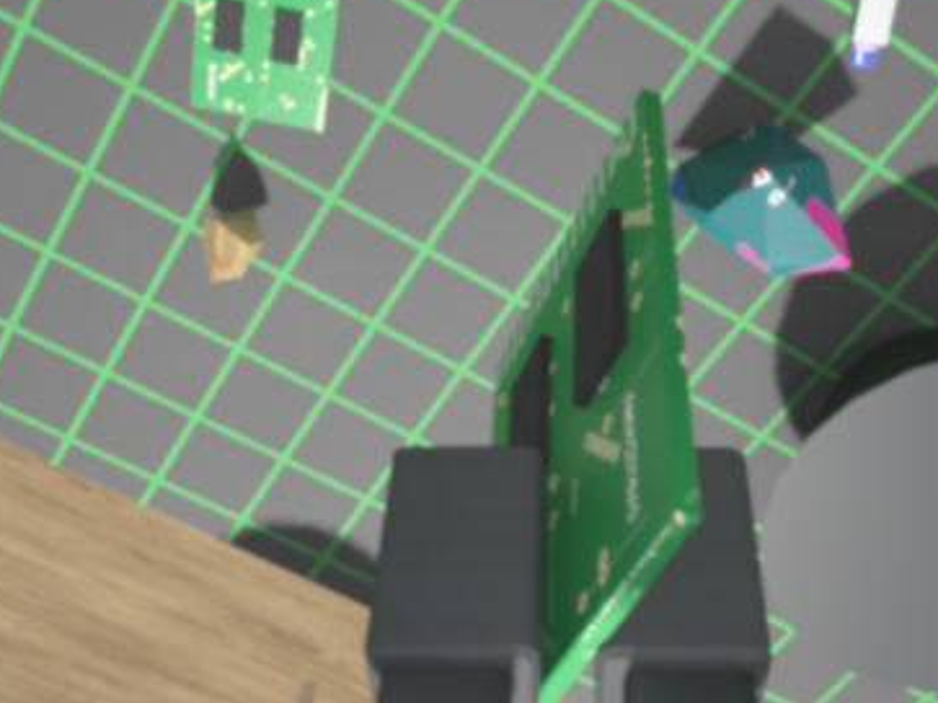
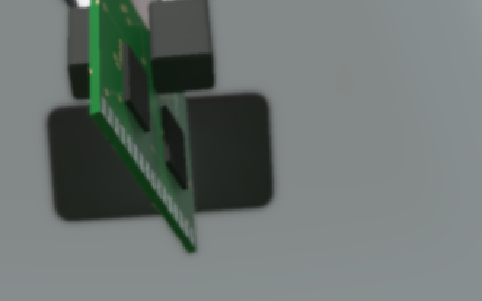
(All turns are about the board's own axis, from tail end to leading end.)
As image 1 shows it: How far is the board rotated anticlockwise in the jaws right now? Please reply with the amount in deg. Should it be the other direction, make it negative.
-21.6
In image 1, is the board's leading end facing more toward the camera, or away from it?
away
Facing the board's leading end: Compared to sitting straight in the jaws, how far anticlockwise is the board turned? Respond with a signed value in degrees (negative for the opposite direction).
21.6
